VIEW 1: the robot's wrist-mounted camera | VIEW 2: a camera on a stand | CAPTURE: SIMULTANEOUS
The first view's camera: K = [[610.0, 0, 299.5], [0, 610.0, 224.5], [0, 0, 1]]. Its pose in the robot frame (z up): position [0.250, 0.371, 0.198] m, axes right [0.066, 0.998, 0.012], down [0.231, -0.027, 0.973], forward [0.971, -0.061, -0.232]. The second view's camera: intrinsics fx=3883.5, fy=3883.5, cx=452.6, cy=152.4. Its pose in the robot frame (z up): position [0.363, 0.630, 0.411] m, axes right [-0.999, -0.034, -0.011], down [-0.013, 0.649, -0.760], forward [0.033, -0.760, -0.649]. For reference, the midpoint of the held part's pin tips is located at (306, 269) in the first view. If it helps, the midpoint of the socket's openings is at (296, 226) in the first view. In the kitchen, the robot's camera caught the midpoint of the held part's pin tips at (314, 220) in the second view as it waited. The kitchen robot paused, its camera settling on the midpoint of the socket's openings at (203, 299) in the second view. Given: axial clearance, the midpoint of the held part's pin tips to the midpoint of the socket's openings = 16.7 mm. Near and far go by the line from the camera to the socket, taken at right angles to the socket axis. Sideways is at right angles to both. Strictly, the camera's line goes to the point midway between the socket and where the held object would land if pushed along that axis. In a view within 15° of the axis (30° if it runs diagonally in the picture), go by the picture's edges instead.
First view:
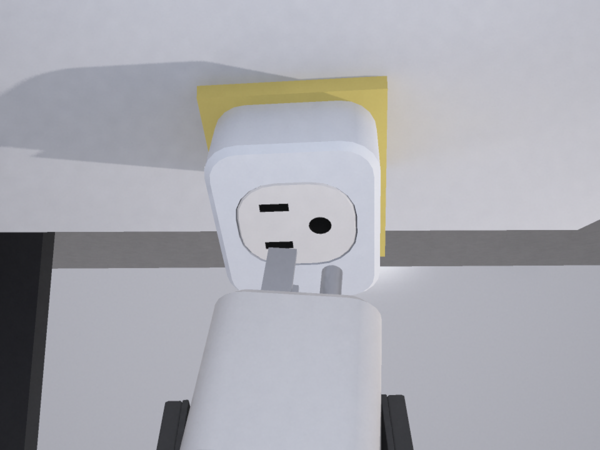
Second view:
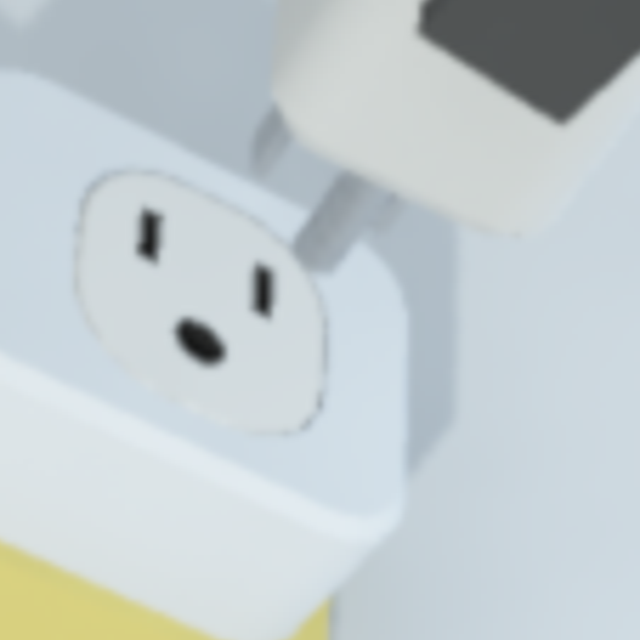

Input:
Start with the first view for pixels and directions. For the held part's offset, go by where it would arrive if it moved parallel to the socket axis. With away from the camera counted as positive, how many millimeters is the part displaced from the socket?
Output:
-2.2 mm
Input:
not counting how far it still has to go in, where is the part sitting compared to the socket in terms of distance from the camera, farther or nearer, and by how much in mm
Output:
nearer, 2.2 mm
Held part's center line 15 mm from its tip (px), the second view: (396, 107)
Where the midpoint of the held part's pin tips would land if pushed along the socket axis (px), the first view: (308, 220)
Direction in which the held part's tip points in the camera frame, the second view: [-0.51, 0.69, 0.51]
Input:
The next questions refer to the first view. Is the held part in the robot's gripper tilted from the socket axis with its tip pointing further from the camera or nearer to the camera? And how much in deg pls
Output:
Nearer, 3.7°
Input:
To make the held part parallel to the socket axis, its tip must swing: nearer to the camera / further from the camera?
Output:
Further
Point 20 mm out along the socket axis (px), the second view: (317, 167)
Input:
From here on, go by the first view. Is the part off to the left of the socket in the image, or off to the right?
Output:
It's off to the right.
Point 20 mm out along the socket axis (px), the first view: (292, 285)
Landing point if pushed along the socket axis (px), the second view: (218, 330)
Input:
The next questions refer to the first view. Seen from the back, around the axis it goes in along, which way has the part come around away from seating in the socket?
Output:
Clockwise
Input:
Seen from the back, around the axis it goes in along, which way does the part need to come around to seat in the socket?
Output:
Counterclockwise
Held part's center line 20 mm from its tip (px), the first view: (297, 342)
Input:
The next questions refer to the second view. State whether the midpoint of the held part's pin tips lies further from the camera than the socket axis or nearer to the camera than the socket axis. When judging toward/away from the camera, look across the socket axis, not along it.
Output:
Nearer
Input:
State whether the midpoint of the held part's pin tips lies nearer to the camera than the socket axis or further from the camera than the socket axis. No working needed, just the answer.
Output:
Nearer
